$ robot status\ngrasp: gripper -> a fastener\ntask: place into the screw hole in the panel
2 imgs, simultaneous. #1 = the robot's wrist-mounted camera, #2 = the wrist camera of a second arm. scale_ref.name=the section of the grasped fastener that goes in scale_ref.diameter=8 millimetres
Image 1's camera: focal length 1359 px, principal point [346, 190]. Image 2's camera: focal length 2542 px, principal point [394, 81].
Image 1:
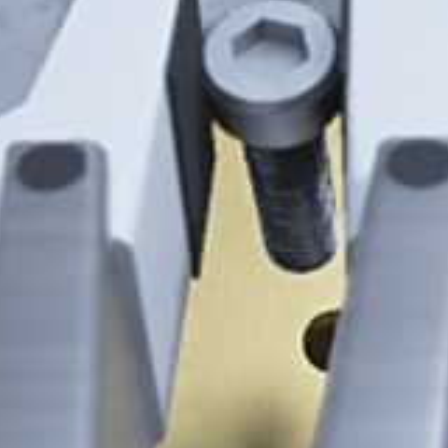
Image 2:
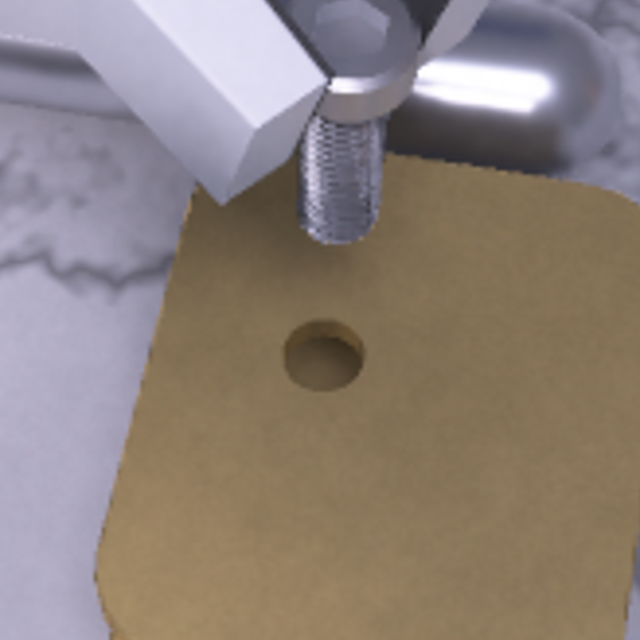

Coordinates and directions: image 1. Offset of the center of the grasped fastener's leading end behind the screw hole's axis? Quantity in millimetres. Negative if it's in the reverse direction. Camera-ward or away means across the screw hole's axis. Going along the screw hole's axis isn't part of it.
-0.4

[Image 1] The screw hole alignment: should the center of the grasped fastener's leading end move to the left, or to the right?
right

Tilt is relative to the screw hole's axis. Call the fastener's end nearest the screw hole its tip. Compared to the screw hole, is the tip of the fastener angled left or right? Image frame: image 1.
Right.

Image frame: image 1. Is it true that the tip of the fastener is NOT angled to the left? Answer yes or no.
yes

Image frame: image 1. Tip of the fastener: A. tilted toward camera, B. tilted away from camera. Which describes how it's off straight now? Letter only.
A

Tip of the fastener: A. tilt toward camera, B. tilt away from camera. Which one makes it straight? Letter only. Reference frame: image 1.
B
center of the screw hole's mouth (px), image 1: [338, 341]
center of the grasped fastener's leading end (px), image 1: [302, 242]
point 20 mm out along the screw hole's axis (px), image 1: [331, 260]
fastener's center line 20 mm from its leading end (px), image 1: [282, 127]
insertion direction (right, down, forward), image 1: [0.03, 0.52, 0.85]
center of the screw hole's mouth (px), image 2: [323, 355]
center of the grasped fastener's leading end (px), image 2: [337, 211]
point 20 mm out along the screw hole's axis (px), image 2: [320, 258]
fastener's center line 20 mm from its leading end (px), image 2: [345, 98]
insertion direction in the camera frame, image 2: [-0.01, 0.56, 0.83]
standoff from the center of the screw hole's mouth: 25.1 mm
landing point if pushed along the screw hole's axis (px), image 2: [340, 335]
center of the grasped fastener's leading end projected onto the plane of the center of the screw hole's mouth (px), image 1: [314, 346]

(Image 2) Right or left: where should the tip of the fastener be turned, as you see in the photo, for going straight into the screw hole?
right

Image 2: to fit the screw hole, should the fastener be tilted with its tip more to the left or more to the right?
right
